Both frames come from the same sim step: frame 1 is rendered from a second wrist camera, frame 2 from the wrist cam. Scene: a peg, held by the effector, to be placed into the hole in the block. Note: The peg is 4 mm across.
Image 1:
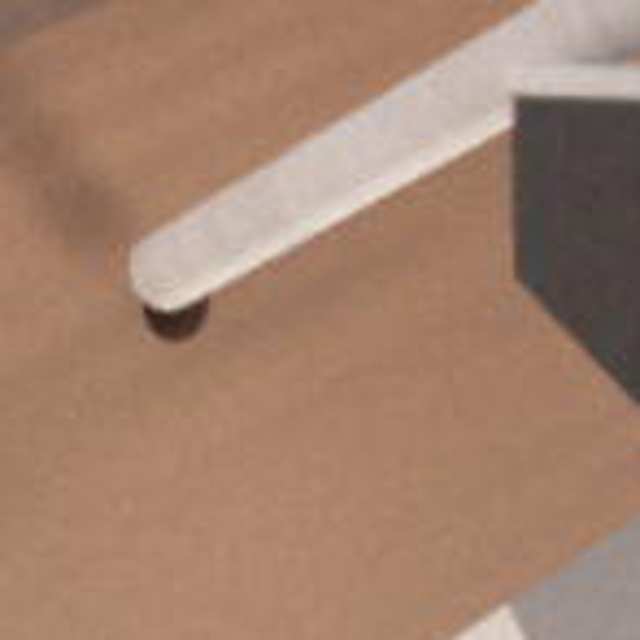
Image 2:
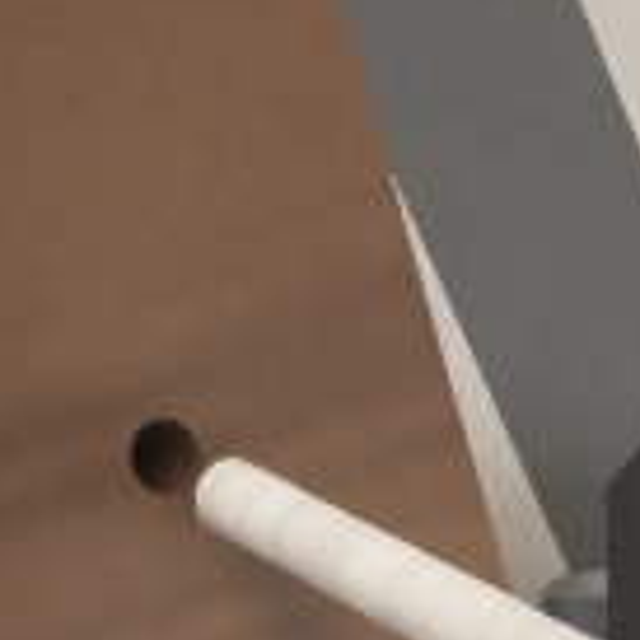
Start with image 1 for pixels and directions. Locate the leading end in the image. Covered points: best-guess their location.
(163, 271)

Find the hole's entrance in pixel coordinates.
(177, 303)

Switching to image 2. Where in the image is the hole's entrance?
(165, 457)

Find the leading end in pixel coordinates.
(228, 495)

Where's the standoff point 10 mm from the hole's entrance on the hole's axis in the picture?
(264, 438)

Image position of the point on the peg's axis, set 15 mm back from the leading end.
(381, 576)

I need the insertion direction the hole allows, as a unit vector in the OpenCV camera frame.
[-0.64, 0.01, 0.77]

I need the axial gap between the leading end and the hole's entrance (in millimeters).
2.5

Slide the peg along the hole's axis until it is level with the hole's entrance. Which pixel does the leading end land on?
(204, 498)

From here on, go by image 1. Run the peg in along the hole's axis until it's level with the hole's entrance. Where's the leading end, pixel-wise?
(138, 268)

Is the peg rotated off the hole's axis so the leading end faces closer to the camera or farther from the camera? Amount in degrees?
5 degrees farther

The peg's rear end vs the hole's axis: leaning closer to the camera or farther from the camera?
closer

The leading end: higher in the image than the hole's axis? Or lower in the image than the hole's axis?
higher

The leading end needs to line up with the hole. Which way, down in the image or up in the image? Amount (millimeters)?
1.6 mm down

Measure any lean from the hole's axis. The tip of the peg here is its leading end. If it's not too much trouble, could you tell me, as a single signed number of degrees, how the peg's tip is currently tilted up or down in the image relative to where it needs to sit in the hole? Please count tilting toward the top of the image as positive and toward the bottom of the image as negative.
-20°

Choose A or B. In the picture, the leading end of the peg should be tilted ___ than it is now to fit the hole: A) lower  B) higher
B

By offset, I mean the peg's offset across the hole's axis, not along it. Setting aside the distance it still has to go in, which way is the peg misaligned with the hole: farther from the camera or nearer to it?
Nearer

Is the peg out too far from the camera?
No
